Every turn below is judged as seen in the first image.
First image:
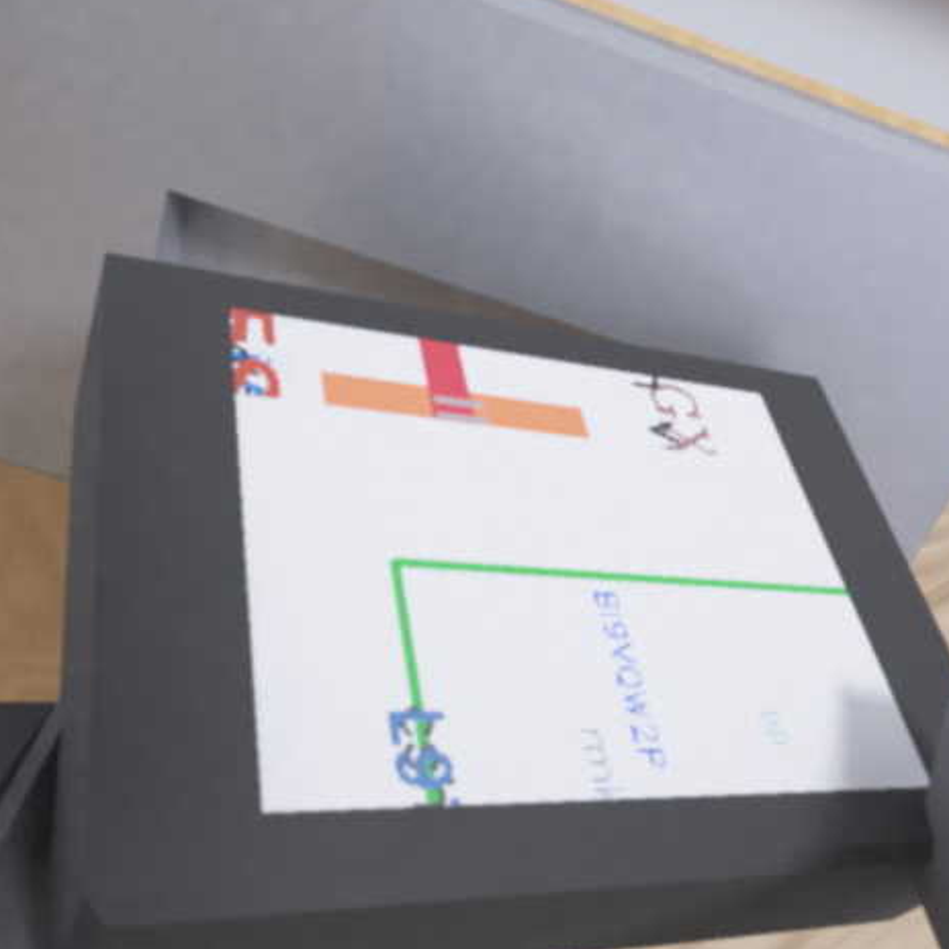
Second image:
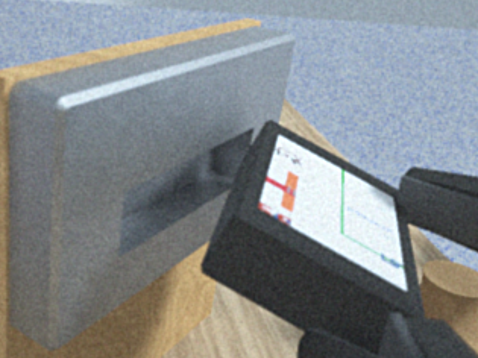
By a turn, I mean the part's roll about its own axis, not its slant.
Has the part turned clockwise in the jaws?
Yes
